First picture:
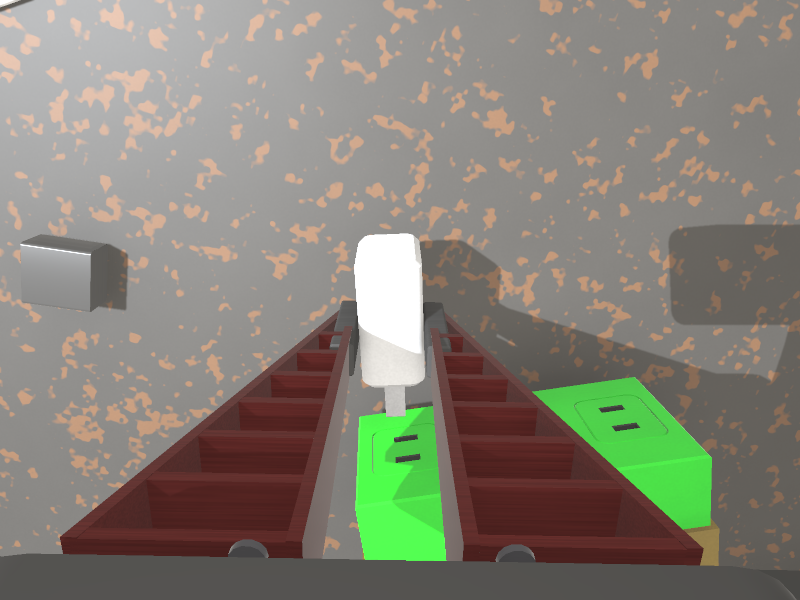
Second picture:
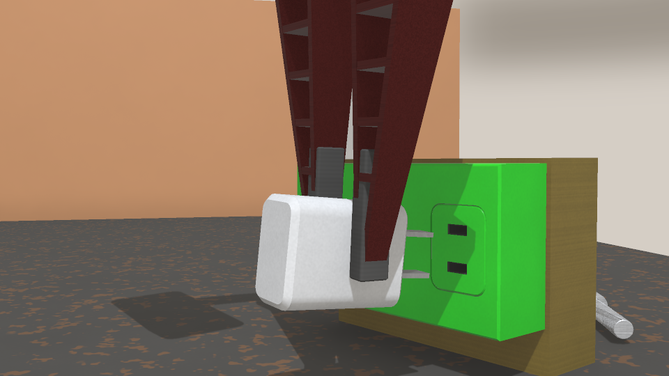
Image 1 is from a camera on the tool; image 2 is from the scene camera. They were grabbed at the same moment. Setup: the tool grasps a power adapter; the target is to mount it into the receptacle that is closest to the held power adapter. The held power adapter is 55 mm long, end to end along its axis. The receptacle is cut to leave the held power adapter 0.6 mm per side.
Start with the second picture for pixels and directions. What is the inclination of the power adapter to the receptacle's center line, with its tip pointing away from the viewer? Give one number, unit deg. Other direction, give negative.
-4.2
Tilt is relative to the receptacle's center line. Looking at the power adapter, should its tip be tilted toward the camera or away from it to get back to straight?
away
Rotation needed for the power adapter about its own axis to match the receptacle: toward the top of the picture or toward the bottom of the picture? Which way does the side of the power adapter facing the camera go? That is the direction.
Up
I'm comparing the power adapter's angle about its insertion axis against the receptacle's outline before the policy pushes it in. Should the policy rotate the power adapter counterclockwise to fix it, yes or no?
Yes.
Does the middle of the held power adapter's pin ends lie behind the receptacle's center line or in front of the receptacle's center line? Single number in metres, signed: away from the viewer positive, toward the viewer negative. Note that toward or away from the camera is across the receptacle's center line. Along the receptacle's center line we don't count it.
-0.001
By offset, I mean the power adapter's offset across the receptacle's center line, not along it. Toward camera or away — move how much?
1 mm away from the camera.
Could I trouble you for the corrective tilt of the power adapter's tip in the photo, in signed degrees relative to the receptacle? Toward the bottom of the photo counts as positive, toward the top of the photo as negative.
-6.4°
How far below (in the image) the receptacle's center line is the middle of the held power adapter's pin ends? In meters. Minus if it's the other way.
0.000
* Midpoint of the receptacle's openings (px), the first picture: x=406, y=448
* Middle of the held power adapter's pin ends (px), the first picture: x=395, y=405
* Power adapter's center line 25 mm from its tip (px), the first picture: x=392, y=337
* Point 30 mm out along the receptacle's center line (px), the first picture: x=394, y=368
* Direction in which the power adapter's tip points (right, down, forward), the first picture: [0.04, 0.92, 0.40]
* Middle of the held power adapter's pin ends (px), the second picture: x=425, y=253
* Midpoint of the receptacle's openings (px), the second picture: x=457, y=248
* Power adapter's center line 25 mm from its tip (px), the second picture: x=361, y=252
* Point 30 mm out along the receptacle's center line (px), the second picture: x=391, y=257
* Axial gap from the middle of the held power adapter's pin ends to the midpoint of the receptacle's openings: 0.017 m
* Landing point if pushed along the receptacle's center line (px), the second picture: x=460, y=249
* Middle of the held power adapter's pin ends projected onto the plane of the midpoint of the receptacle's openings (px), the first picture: x=402, y=448
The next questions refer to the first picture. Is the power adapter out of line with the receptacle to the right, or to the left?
left
